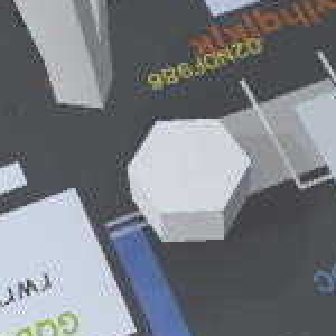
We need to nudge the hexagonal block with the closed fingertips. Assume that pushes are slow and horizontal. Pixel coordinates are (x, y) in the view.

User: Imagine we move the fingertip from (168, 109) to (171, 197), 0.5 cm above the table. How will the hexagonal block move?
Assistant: It slides, and turns counterclockwise by about 20° (seen from above).
